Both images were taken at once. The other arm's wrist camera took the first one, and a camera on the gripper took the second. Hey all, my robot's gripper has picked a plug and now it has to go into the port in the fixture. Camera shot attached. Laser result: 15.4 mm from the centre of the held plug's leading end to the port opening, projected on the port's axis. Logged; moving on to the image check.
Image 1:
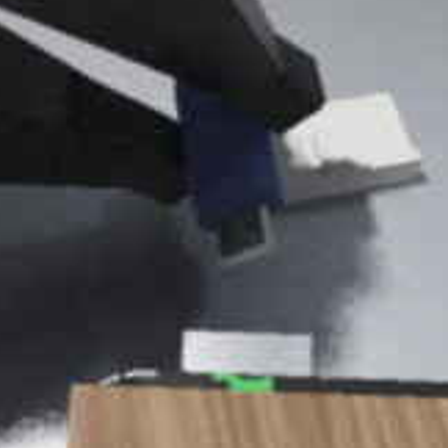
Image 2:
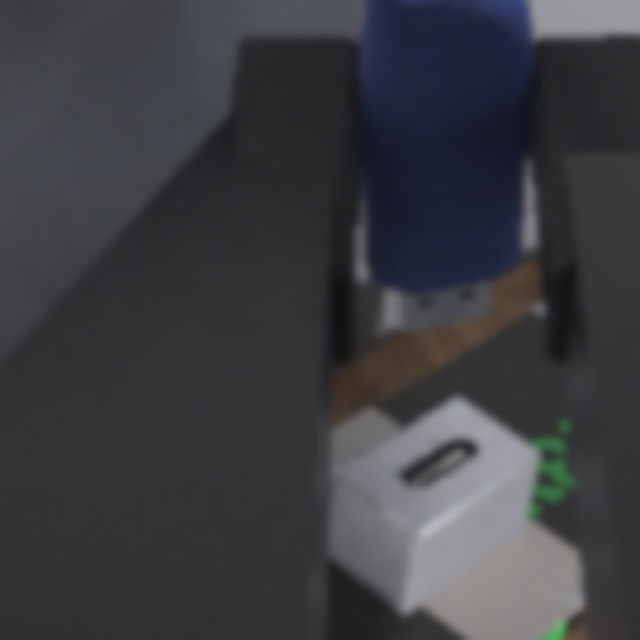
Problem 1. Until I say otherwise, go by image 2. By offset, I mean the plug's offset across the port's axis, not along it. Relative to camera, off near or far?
Far
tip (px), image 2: (442, 315)
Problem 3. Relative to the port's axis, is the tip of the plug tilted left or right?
right
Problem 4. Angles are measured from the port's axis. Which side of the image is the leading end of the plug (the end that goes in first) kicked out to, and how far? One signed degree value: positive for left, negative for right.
-6°
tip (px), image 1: (247, 255)
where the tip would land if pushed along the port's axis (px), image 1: (245, 358)
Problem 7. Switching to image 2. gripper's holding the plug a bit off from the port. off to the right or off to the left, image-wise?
to the left
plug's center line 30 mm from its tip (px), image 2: (446, 31)
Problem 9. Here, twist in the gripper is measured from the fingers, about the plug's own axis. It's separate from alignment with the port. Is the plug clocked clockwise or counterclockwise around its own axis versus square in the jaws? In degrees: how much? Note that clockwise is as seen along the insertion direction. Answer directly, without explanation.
counterclockwise, 16 degrees
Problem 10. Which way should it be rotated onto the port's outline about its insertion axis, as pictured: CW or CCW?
CCW
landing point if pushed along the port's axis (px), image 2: (420, 447)
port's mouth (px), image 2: (439, 462)
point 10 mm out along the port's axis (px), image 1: (246, 281)
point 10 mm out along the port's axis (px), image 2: (453, 378)
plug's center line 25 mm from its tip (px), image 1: (220, 110)
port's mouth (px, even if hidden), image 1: (245, 349)
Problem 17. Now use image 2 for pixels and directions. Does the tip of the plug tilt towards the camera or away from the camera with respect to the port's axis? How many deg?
away, 8 degrees
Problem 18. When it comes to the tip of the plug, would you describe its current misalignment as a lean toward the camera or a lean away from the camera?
Away
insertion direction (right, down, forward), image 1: [-0.04, 0.90, -0.42]
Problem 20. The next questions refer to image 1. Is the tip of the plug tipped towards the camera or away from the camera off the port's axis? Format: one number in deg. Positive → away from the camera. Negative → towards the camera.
1
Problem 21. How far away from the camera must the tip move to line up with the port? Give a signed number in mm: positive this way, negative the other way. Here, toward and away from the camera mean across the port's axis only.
-2.4
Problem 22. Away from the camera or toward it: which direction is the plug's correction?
Toward the camera.
